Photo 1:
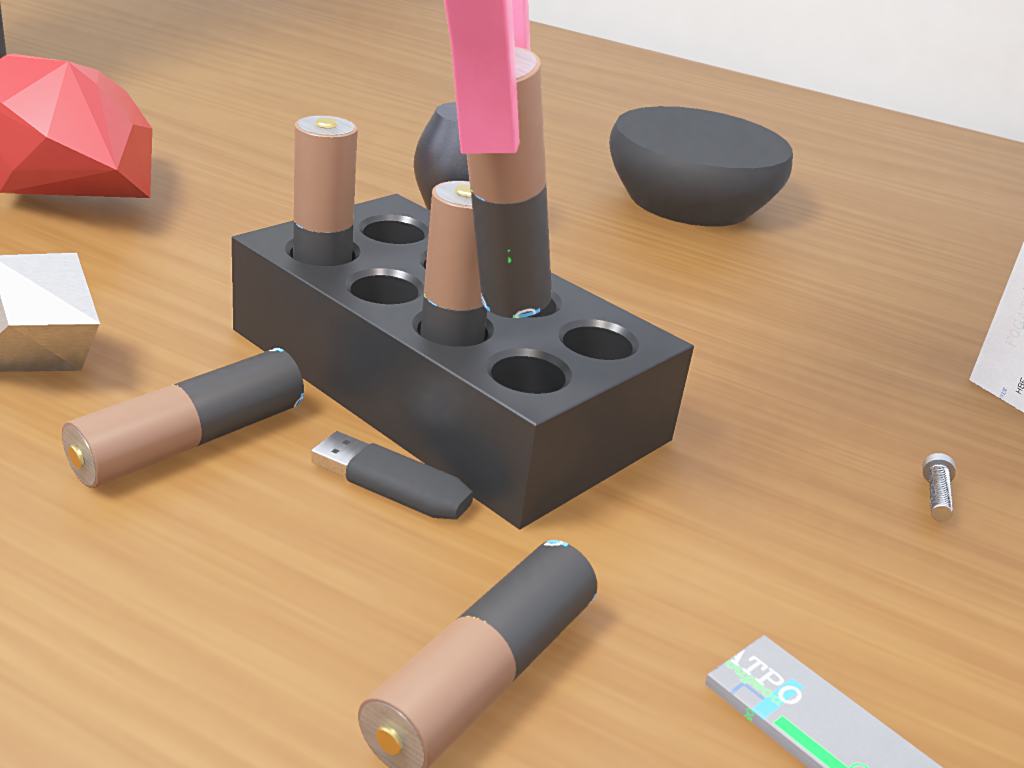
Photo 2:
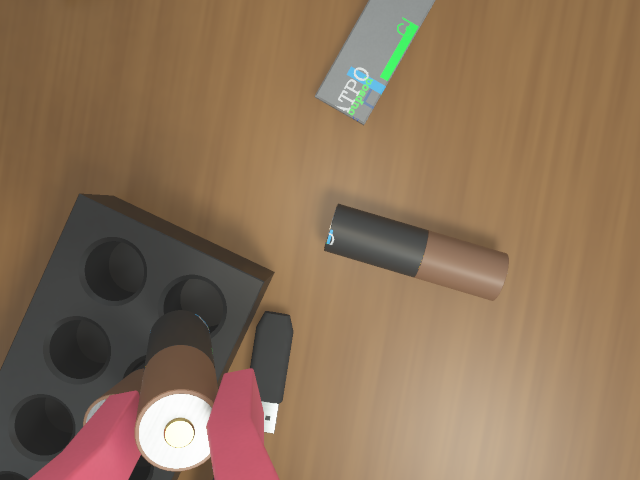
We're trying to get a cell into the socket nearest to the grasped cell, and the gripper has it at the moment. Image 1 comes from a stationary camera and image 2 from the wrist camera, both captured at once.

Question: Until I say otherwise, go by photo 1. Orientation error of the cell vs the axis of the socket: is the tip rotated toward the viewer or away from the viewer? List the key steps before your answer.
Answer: If it were straight, the cell would be seen about 63° from end-on
It's seen about 52° from end-on
Its tail end leans 63 - 52 = 11° toward the viewer, so its tip points away from the viewer
Answer: Away
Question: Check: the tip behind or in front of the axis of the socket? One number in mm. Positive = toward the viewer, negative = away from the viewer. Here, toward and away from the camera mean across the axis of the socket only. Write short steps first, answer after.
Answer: Photo 1: tip at (516, 296), socket at (529, 370)
Photo 2: tip at (180, 339), socket at (192, 309)
Let g be the gap along the axis, d the offset away from photo 1's camera, and s the offset to the right in photo 1
s ≈ -5.9 mm
In photo 1 it looks 18.4 mm out along the axis: 0.86 g + 0.51 d + 0.01 s = 18.4
In photo 2 it looks 7.9 mm out along the axis: 0.27 g + 0.91 d - 0.32 s = 7.9
Solving: g = 21.3 mm, d = 0.3 mm
Answer: -0.3
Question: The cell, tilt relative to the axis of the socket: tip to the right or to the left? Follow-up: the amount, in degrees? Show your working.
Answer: Tip at (516, 296)
30 mm back along its center line: (509, 198)
If it were straight, that would be at (531, 188)
The difference has a component of 19.9 px to the left
At about 4.11 px/mm, that's 19.9 / 4.11 = 4.8 mm
Its tail end leans asin(4.8 / 30) = 9° that way, so its tip points to the right
Answer: Right, 9 deg
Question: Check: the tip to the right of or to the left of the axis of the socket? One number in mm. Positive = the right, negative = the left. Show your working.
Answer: Tip at (516, 296), socket at (529, 370)
Gap along the axis ≈ 21.2 mm
Pushed straight in, it lands at (507, 366)
Its miss has a component of 22.0 px to the left
Scale that way ≈ 3.7 px/mm
Offset = 22.0 / 3.7 = 5.9 mm
Answer: -5.9
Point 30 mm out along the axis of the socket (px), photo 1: (543, 270)
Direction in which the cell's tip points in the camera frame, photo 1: [0.06, 0.73, 0.68]
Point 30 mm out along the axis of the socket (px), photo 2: (168, 324)
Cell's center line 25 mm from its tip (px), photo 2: (179, 366)
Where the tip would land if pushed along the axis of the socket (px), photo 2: (195, 326)
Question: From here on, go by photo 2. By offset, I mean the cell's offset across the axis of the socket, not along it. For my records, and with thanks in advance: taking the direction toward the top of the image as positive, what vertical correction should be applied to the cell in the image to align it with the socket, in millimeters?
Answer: +5.8 mm
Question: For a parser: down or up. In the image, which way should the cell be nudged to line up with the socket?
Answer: up
